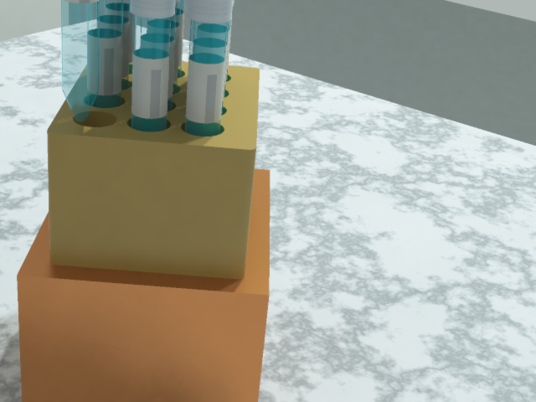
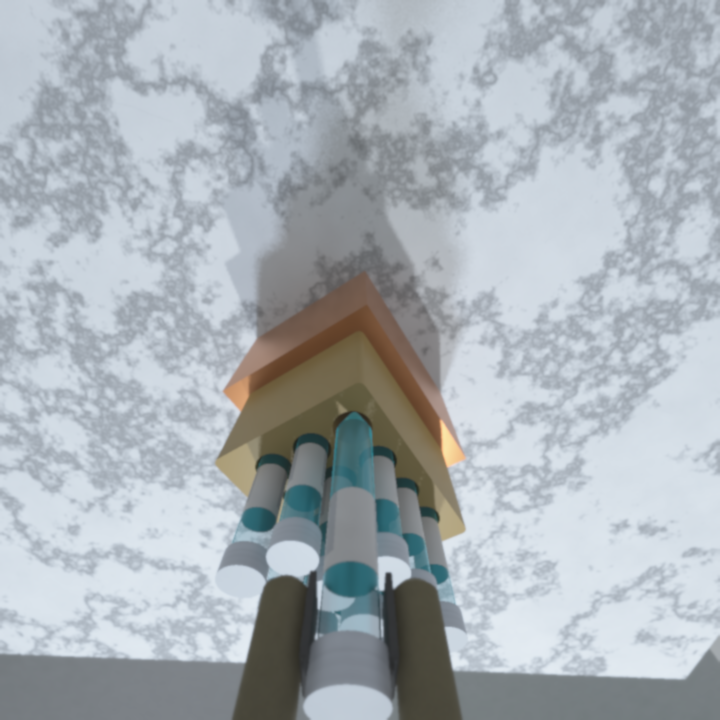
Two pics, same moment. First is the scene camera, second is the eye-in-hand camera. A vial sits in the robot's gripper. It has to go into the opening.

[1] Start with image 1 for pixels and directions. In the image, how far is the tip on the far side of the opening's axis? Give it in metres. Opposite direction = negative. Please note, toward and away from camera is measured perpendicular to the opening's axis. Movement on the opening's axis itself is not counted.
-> -0.005

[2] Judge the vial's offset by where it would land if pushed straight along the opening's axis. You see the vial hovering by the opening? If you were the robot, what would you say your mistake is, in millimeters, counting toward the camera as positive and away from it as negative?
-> +5 mm

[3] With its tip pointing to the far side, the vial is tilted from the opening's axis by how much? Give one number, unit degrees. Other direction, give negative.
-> 0
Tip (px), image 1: x=80, y=120
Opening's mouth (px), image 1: x=95, y=119
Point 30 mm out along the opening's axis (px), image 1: x=95, y=42
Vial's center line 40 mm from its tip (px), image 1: x=80, y=15
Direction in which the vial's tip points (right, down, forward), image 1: [-0.09, 0.89, 0.44]
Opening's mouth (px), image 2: x=352, y=428
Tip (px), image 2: x=354, y=415
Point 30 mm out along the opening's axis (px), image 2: x=351, y=480
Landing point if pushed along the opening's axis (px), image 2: x=354, y=413
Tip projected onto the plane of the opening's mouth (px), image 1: x=80, y=123
